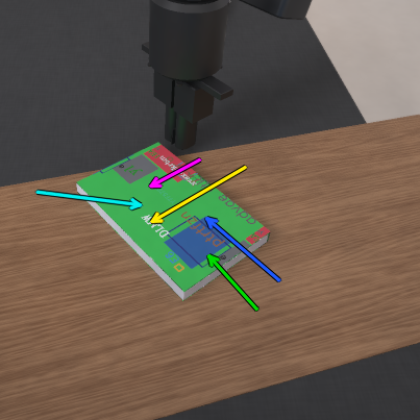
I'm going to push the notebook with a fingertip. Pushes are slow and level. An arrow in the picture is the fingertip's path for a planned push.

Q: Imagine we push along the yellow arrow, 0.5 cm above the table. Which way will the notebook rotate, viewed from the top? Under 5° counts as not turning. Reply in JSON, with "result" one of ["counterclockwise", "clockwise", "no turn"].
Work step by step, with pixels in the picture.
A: The push goes from [245, 167] to [152, 221].
In the picture, it goes mostly left.
The center of mass is at [169, 210].
The push's line passes through the center of mass.
Pushing left, through the center of mass, slides it with almost no turn.
Answer: {"result": "no turn"}
